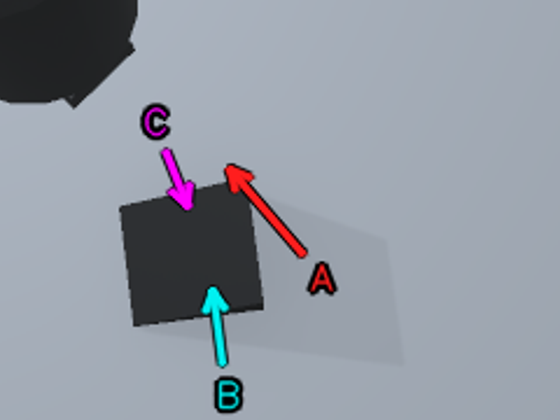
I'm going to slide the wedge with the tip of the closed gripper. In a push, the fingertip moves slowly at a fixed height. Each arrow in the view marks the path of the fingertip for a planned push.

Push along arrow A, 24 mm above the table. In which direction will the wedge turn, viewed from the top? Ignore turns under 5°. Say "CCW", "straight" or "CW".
CCW
